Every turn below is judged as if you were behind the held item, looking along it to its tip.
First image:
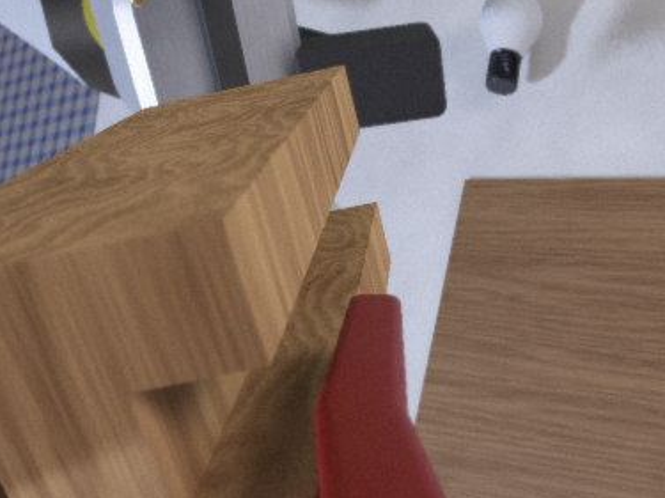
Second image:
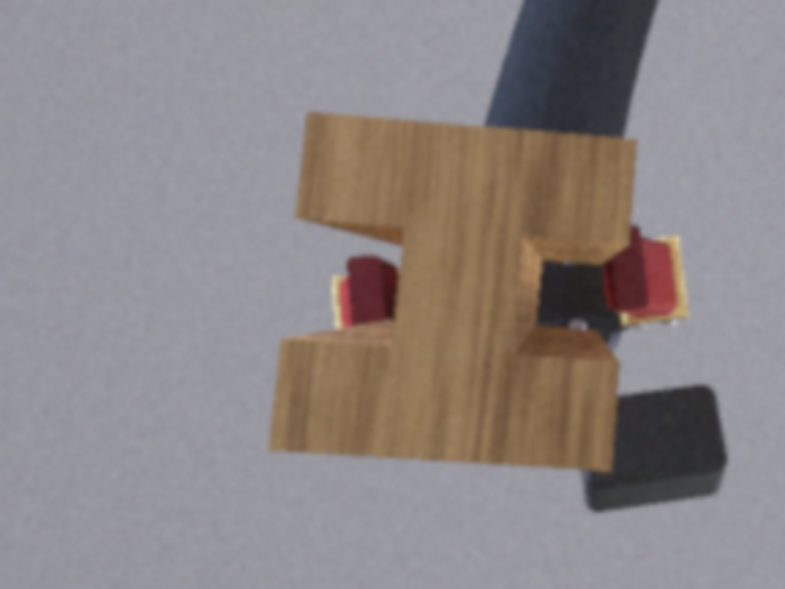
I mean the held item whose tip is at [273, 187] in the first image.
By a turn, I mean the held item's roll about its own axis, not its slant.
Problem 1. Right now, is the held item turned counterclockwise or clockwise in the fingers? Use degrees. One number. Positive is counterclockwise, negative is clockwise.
11

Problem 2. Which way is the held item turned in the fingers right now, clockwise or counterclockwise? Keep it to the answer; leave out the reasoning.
Counterclockwise
